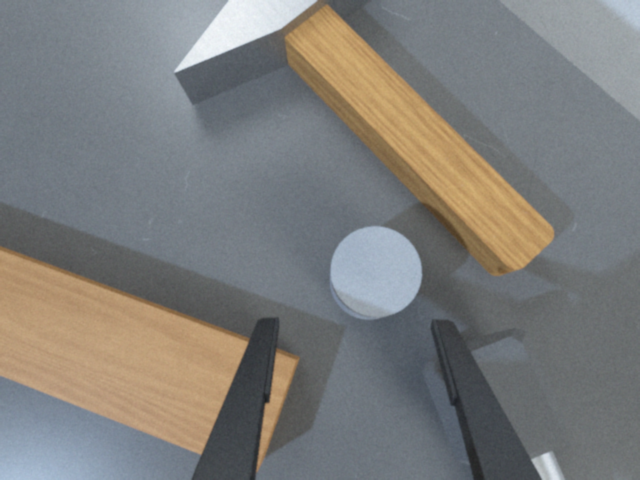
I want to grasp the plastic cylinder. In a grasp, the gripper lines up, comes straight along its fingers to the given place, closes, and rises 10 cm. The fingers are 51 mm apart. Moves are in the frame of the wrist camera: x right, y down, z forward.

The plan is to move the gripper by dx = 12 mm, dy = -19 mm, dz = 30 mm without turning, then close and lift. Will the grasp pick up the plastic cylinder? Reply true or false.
true
